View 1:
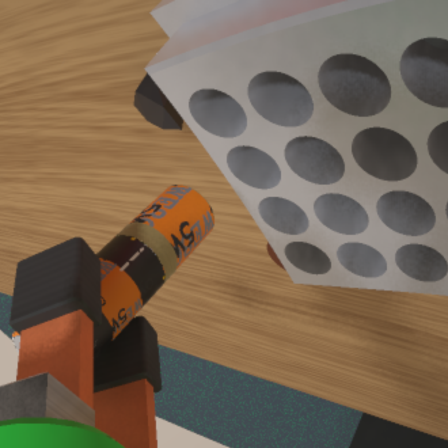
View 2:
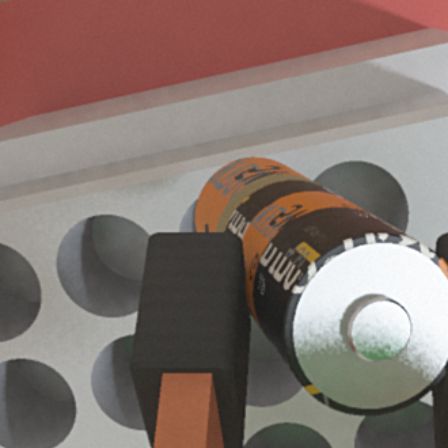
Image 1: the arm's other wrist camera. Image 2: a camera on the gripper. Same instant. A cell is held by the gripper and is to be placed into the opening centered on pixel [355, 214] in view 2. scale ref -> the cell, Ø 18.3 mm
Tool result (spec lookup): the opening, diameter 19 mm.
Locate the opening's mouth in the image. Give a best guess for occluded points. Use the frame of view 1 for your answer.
x=217, y=113

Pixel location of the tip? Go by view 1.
x=188, y=210

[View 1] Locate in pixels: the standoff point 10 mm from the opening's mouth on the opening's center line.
x=204, y=134

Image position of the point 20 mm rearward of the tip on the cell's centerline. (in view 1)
x=150, y=248

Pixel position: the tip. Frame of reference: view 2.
x=254, y=217

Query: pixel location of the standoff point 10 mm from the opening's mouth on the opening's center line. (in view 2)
x=356, y=225

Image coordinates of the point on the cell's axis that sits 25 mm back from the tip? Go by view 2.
x=289, y=248

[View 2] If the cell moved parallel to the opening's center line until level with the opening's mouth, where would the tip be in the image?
x=265, y=189

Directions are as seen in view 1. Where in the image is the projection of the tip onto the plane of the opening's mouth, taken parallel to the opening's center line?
x=222, y=152

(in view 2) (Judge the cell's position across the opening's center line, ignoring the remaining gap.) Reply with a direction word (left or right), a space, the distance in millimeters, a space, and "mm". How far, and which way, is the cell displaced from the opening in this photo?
left 16 mm

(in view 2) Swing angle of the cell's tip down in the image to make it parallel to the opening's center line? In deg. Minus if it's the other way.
-1

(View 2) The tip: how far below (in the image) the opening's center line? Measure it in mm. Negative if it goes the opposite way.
-4

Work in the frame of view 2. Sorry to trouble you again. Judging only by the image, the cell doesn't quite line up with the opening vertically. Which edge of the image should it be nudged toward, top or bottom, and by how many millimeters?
Bottom, 4 mm

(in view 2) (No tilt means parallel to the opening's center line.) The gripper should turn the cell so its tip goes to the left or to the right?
So the tip goes to the right.

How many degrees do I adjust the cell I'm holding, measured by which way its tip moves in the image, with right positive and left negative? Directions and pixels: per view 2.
15°
